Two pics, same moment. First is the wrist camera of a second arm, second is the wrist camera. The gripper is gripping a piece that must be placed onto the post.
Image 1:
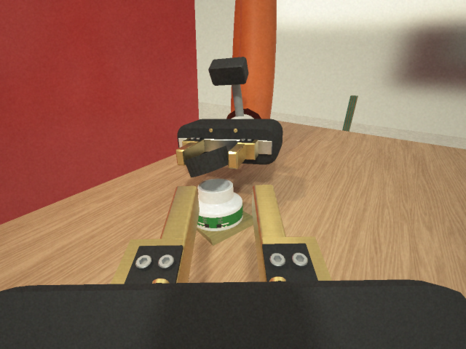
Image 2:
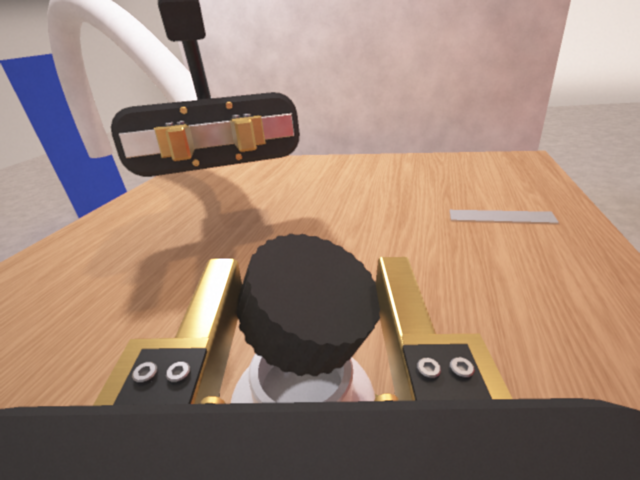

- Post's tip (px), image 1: (215, 184)
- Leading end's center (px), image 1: (211, 169)
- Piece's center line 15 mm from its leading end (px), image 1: (206, 157)
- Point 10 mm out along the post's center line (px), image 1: (214, 177)
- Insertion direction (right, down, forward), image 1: [0.04, 0.93, 0.36]
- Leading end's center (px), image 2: (300, 314)
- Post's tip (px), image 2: (301, 366)
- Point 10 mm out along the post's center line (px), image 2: (299, 350)
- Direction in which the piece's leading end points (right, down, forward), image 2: [-0.34, 0.71, 0.62]
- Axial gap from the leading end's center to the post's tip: 22.1 mm
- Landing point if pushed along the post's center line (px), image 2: (302, 352)
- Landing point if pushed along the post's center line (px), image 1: (212, 187)
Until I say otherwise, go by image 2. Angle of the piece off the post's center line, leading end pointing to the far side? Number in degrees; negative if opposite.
9
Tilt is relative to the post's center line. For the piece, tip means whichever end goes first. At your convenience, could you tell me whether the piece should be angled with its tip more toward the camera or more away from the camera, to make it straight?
Toward
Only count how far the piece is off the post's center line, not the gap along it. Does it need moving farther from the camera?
No.
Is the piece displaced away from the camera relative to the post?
Yes
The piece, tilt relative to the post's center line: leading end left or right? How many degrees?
Left, 20°
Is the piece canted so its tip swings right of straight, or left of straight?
Left
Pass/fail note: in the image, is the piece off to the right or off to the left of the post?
Off to the right
